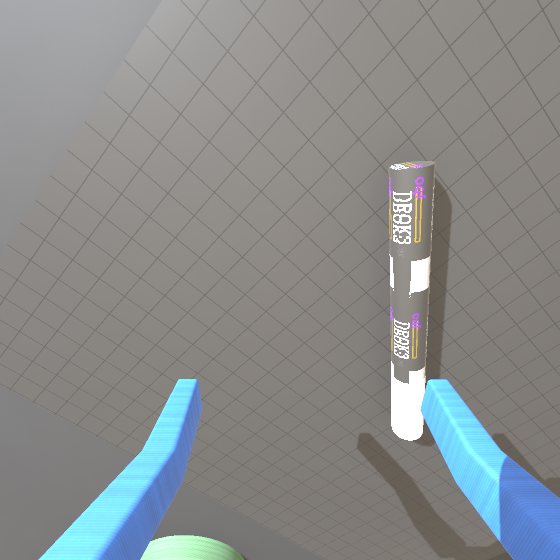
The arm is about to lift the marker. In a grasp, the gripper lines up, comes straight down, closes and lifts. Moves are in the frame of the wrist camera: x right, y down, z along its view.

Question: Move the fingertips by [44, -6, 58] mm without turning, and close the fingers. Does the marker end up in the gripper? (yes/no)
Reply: yes

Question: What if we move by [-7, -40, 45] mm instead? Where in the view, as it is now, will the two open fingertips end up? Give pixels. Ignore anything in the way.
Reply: [210, 267] and [363, 268]

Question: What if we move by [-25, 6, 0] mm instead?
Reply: [117, 414] and [340, 415]

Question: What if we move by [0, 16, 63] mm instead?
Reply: [231, 383] and [367, 383]
